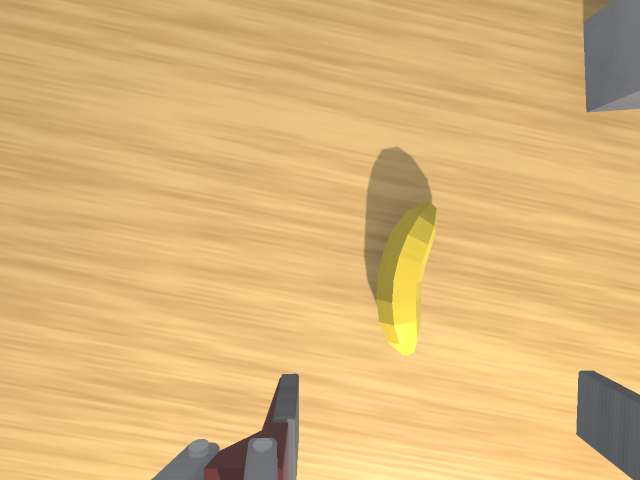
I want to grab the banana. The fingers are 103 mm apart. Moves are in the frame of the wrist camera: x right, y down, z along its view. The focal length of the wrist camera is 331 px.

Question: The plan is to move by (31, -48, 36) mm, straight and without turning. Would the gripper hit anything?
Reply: No

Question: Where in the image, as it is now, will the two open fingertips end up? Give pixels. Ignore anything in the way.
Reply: (369, 267) and (583, 266)
